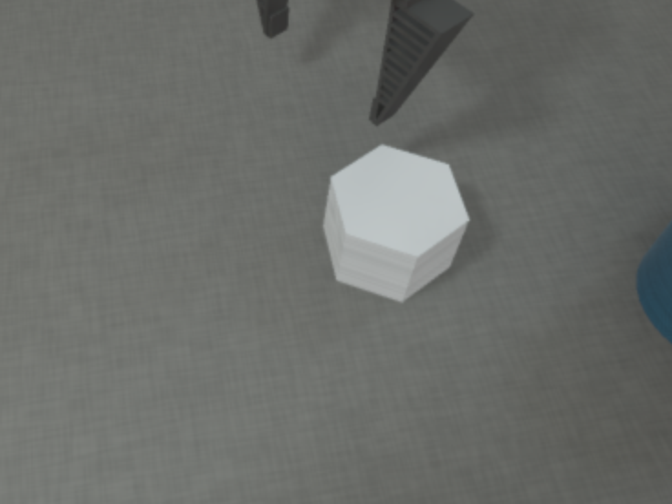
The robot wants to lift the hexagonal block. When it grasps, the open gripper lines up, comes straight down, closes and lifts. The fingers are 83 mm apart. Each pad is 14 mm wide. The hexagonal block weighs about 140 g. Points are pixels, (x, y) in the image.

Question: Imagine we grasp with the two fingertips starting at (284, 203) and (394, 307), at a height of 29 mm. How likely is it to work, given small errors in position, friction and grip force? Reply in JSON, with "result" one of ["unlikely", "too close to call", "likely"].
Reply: {"result": "unlikely"}
